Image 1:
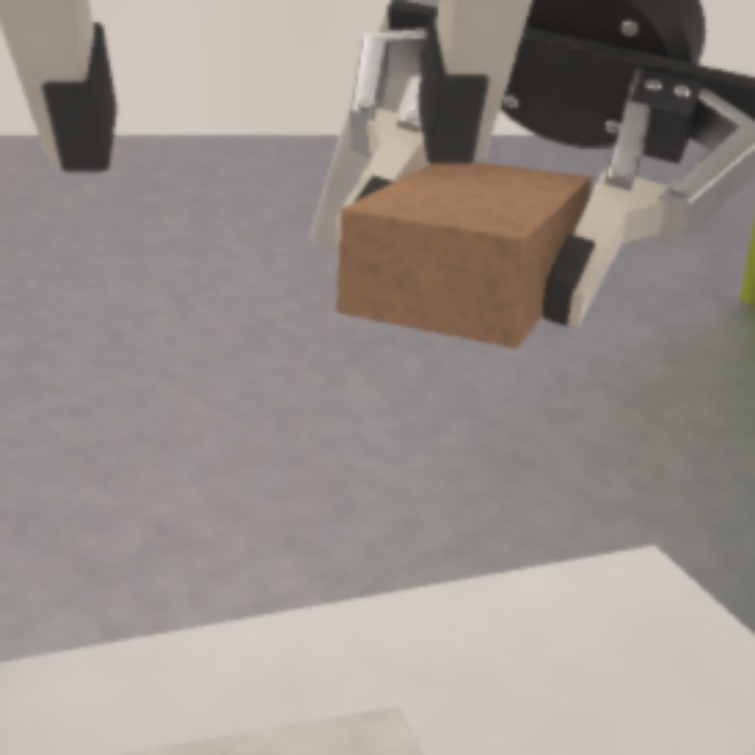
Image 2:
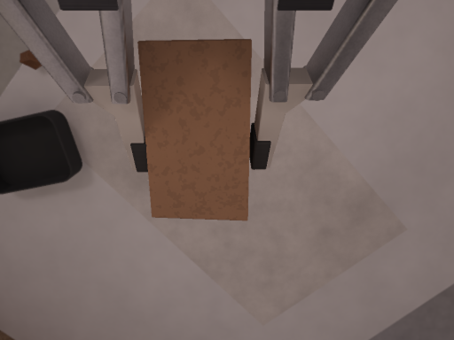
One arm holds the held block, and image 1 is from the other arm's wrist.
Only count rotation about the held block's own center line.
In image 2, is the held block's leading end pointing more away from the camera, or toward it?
Away

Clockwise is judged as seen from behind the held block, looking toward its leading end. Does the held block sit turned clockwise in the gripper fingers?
Yes

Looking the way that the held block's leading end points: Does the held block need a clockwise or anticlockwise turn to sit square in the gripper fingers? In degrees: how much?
Anticlockwise, 8°

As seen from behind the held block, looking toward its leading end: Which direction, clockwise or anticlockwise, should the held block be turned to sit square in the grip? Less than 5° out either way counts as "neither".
Anticlockwise
